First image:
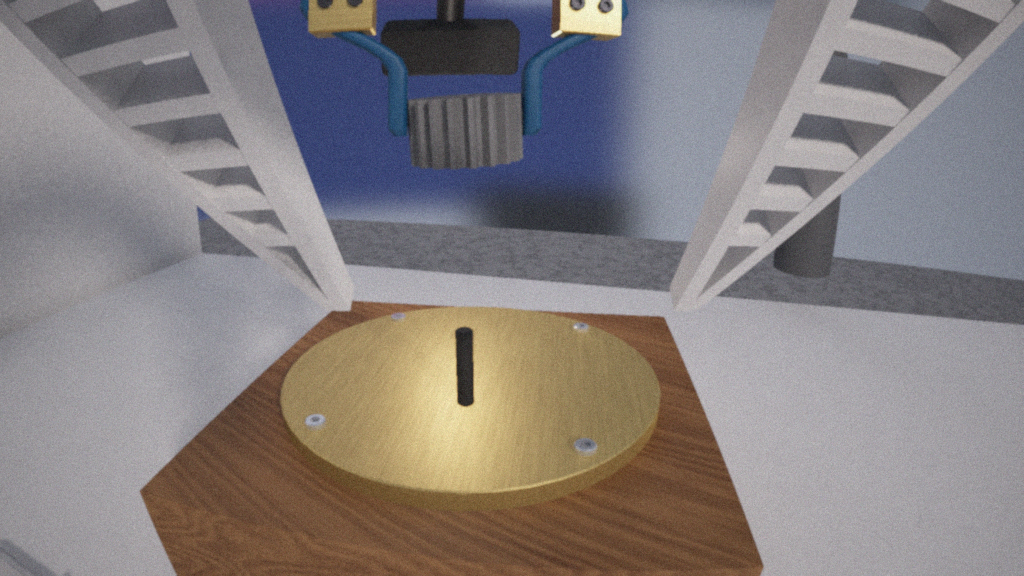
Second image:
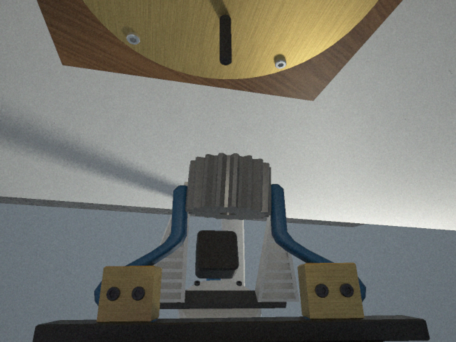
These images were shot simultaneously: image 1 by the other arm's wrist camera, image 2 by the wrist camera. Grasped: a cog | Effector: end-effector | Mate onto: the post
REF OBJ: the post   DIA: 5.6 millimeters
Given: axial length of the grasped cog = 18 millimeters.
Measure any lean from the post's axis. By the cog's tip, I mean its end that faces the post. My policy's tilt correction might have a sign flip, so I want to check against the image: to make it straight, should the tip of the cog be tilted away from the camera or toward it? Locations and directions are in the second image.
The tip should be tilted away from the camera.

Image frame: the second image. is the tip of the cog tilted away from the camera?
no

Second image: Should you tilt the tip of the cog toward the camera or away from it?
away

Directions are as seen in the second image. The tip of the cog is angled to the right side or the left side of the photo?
It is angled to the right side.

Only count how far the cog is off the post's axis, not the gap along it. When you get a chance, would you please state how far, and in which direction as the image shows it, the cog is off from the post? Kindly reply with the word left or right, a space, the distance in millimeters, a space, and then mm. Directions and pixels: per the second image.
right 1.1 mm

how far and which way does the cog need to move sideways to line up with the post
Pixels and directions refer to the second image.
1.1 mm left
